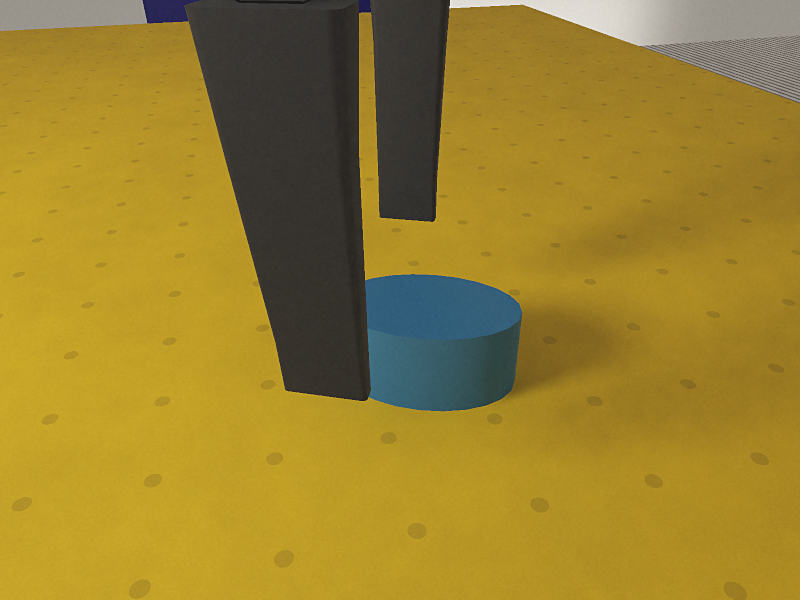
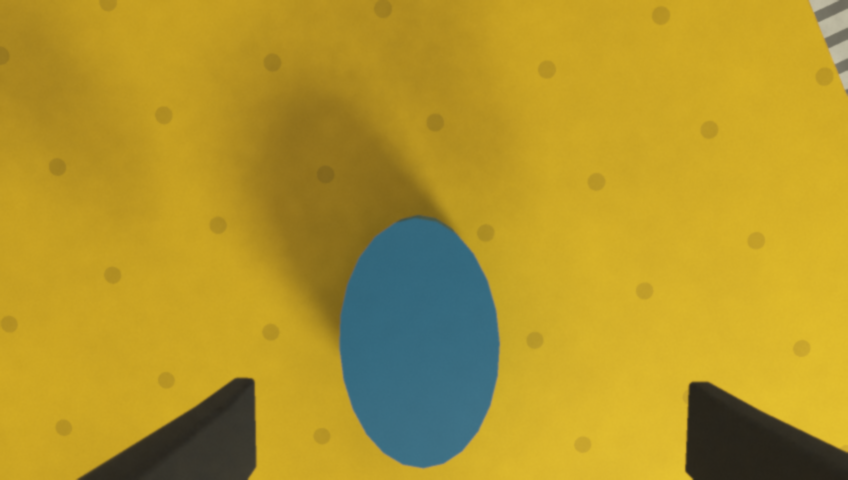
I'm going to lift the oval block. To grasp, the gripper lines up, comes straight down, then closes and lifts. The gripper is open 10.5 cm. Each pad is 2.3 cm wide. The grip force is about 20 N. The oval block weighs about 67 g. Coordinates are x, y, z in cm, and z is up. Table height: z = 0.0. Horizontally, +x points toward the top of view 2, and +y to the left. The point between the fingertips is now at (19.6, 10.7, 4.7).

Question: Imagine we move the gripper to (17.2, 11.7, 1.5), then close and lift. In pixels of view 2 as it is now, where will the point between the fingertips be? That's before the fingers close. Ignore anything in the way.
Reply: (429, 455)

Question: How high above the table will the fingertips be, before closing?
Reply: 1.5 cm

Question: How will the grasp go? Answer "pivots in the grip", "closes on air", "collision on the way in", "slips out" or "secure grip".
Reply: slips out

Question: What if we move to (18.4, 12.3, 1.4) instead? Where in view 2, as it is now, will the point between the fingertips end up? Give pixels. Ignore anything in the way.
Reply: (410, 417)

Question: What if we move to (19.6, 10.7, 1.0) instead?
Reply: (461, 375)

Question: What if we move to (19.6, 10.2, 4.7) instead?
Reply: (490, 426)

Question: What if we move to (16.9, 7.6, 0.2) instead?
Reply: (551, 447)
